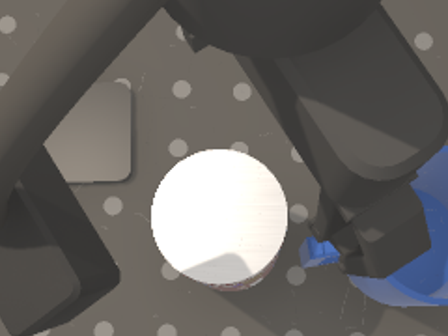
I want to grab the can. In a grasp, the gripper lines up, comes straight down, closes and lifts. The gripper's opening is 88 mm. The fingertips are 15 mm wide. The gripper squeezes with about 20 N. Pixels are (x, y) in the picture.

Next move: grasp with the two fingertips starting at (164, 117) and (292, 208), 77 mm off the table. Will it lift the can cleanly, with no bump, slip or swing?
No.
